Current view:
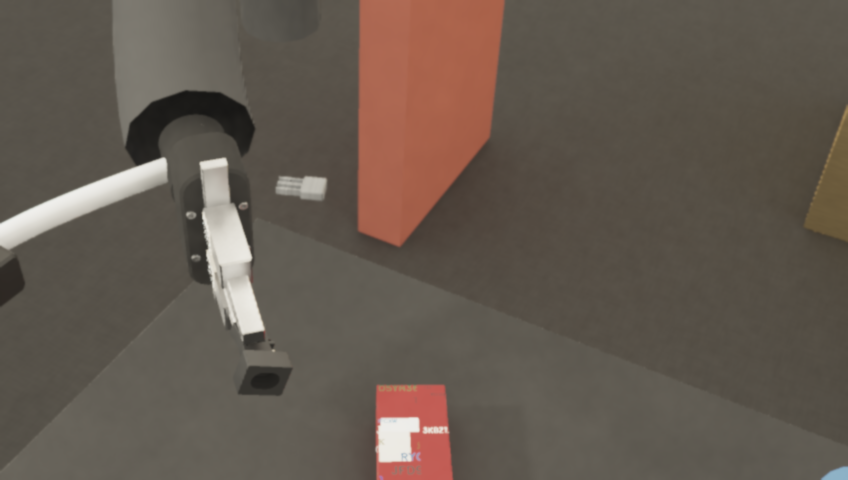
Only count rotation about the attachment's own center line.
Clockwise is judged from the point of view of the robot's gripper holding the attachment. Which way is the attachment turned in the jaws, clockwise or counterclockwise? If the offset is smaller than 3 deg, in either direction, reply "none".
counterclockwise
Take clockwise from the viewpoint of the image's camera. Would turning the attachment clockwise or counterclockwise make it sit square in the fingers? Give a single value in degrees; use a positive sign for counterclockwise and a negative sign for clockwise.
21
